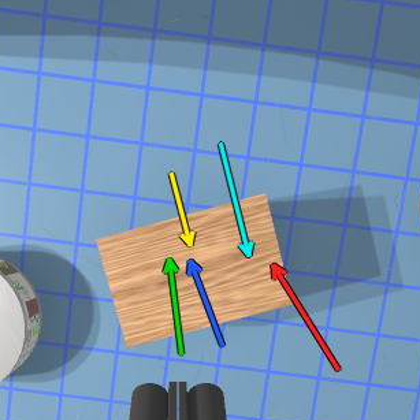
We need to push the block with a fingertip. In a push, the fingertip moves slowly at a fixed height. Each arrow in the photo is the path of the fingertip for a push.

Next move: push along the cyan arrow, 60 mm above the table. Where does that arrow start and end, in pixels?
From (220, 144) to (248, 255)

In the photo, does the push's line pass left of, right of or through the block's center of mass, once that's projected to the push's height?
Right of it

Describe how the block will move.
It slides, and turns clockwise by about 35° (seen from above).
